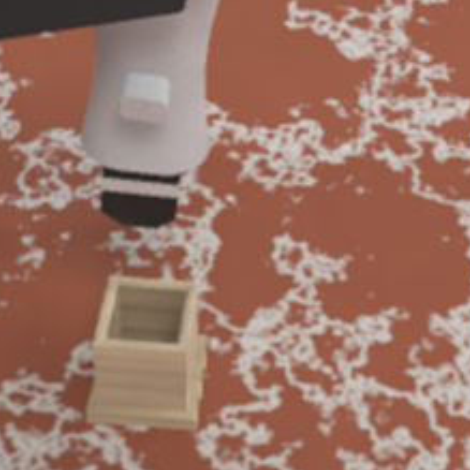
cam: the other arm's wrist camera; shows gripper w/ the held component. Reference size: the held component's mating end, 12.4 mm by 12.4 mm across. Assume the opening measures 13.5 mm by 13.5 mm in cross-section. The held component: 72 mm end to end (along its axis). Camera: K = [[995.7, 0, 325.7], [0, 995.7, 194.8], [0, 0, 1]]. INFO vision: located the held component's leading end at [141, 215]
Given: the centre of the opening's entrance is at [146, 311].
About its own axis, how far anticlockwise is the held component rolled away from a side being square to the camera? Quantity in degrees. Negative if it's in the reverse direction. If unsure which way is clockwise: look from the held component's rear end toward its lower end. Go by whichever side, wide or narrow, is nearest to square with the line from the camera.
-4
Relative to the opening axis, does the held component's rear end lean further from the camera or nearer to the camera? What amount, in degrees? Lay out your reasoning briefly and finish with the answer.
If it were straight, the held component would be seen about 46° from end-on
It's seen about 43° from end-on
Its rear end leans 46 - 43 = 3° nearer to the camera, so its lower end points further from the camera
Answer: 3° nearer
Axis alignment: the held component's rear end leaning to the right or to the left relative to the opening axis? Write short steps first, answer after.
Lower end at [141, 215]
30 mm back along its center line: [149, 83]
If it were straight, that would be at [134, 77]
The difference has a component of 14.3 px to the right
At about 6.54 px/mm, that's 14.3 / 6.54 = 2.2 mm
Its rear end leans asin(2.2 / 30) = 4° that way, so its lower end points to the left
Answer: Right
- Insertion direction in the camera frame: [-0.09, 0.73, 0.68]
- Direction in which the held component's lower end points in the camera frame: [-0.17, 0.70, 0.69]
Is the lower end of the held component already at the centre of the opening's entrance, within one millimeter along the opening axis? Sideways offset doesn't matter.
No
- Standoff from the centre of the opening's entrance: 25.1 mm
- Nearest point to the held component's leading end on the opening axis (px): [142, 218]
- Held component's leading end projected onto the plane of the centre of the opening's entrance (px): [145, 308]
